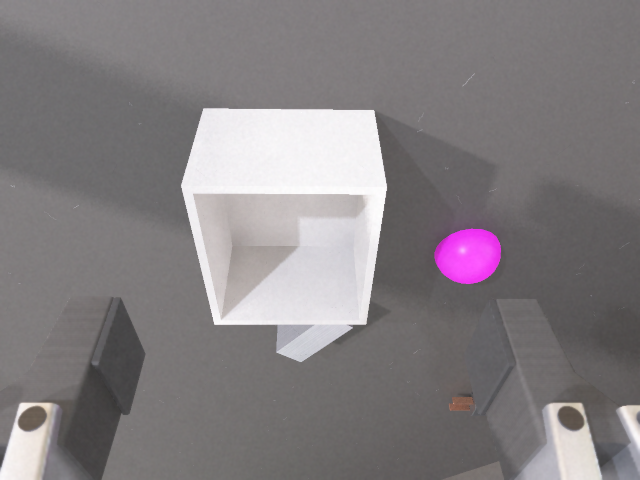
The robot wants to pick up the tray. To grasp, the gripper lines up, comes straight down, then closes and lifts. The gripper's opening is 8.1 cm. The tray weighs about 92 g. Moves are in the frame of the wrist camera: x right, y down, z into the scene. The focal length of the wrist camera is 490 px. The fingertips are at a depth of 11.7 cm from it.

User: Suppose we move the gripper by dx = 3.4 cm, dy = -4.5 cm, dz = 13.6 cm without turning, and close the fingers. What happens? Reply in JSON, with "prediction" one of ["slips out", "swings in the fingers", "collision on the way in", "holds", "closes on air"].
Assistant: {"prediction": "holds"}

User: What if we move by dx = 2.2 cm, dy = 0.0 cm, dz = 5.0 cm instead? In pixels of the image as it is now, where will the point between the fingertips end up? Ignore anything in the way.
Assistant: [374, 301]

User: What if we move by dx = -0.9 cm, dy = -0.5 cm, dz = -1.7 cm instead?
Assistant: [261, 319]

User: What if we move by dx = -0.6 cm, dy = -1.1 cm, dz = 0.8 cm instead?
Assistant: [282, 278]

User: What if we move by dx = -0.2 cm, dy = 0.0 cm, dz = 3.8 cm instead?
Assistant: [303, 306]

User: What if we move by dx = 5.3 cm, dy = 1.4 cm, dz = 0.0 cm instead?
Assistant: [528, 384]

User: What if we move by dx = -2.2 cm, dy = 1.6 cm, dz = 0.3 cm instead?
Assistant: [217, 392]

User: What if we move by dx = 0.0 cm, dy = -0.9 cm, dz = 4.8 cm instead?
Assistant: [310, 274]

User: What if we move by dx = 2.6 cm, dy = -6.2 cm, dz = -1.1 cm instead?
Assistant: [425, 47]
